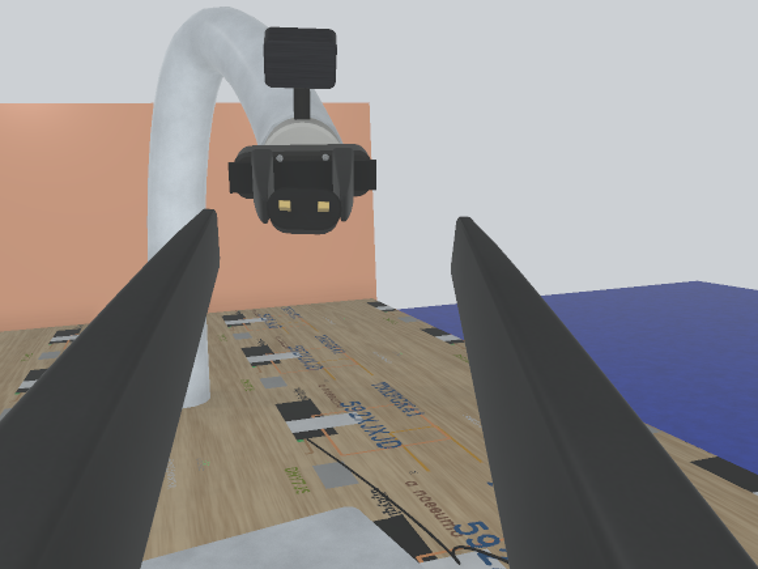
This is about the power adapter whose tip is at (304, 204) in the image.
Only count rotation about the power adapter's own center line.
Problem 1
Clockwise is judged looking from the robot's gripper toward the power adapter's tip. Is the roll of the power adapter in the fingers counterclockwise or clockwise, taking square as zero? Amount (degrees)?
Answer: 3° counterclockwise
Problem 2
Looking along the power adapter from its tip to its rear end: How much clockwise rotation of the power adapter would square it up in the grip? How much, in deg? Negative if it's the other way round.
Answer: -3
